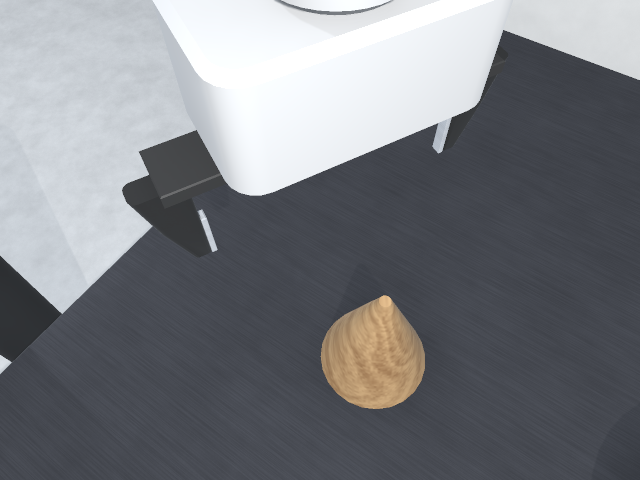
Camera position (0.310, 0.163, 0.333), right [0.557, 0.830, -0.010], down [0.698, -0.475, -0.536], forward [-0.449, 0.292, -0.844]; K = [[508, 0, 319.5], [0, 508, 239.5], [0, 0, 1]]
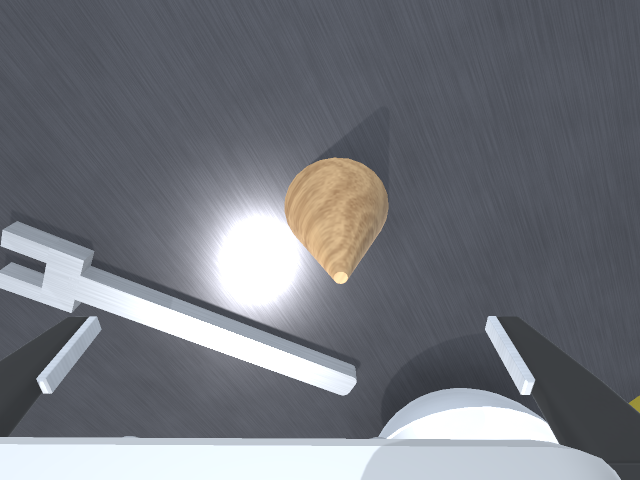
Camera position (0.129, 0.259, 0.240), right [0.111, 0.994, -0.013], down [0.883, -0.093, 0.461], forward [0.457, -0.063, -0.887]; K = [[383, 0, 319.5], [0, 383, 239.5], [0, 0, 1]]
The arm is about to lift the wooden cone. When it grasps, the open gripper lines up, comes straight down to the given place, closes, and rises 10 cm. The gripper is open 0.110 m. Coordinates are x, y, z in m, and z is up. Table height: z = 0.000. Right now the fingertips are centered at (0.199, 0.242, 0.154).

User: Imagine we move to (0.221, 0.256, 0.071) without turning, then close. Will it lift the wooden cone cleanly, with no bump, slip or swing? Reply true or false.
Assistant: false
